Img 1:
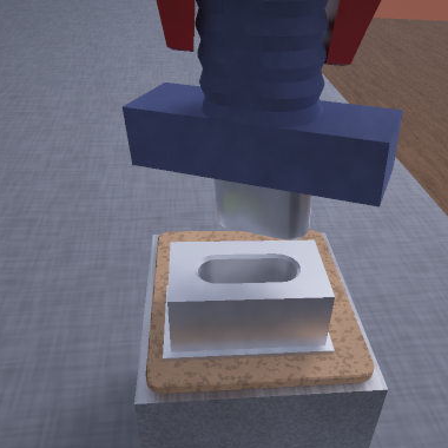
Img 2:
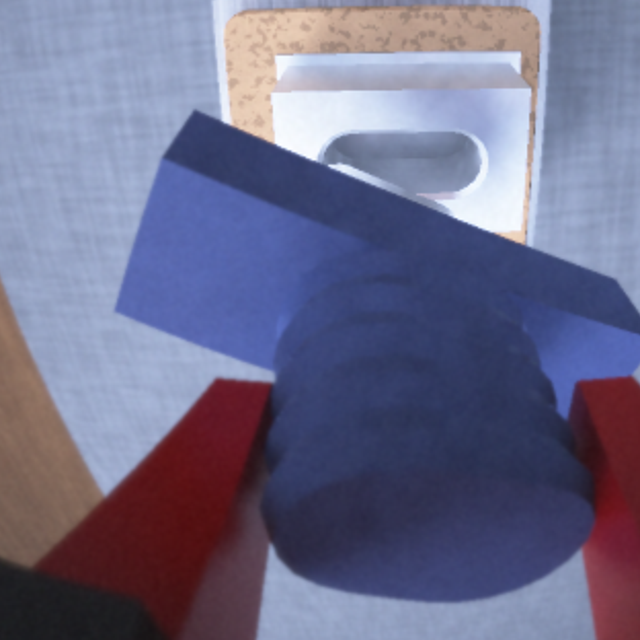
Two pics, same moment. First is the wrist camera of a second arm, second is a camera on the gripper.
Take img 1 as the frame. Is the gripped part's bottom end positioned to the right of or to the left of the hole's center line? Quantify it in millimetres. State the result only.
2.9 mm right
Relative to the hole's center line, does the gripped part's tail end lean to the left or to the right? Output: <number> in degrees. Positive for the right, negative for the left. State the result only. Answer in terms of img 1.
-4
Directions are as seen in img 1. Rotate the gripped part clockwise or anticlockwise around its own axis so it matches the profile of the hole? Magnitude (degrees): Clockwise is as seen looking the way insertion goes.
27 degrees anticlockwise
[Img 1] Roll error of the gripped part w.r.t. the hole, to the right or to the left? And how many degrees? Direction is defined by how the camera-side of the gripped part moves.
27 degrees left
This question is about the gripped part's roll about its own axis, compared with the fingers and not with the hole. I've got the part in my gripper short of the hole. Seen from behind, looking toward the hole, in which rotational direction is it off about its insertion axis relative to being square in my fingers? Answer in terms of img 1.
Clockwise
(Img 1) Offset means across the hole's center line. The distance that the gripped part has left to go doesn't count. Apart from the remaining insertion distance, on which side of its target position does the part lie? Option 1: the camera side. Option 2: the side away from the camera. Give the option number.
2
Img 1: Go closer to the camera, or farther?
Closer.
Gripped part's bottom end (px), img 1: (262, 225)
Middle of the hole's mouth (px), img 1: (248, 268)
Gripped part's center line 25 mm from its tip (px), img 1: (261, 129)
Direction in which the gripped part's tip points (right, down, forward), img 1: [0.00, 0.80, 0.61]
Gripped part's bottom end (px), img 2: (383, 209)
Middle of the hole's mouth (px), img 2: (402, 166)
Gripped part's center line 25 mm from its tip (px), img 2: (400, 313)
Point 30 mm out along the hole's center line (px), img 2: (411, 266)
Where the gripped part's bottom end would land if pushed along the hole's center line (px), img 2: (383, 175)
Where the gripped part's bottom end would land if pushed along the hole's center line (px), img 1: (259, 264)
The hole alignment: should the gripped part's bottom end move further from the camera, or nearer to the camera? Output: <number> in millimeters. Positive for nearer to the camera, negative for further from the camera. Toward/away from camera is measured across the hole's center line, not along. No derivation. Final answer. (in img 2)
+1.5
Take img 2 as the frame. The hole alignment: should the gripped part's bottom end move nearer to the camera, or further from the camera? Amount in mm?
1.5 mm nearer
